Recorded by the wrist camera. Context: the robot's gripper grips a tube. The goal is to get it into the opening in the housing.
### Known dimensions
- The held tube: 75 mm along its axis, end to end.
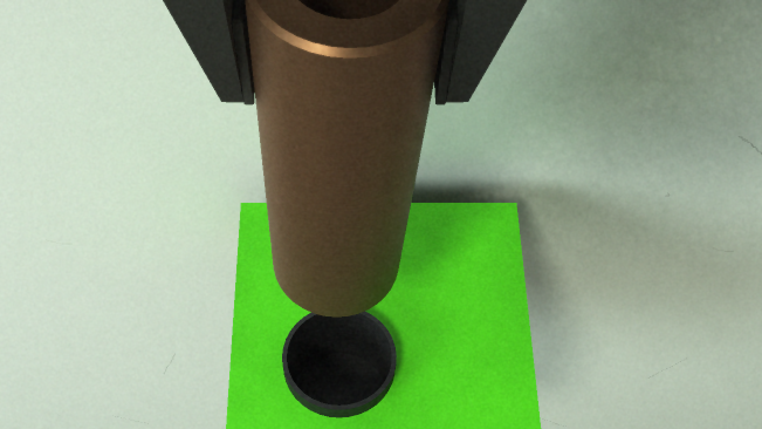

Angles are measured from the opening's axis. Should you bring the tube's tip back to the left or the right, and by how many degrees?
The right, 2°
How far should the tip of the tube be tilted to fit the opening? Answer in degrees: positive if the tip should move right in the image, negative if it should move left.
+2°
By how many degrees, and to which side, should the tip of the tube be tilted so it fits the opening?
2° to the right
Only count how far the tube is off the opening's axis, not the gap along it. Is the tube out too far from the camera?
Yes
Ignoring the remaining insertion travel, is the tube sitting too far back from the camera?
Yes.
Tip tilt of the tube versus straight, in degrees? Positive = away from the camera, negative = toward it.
+2°
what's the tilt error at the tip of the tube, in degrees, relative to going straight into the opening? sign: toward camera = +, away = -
-2°
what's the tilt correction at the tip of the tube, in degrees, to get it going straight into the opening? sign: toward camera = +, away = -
+2°
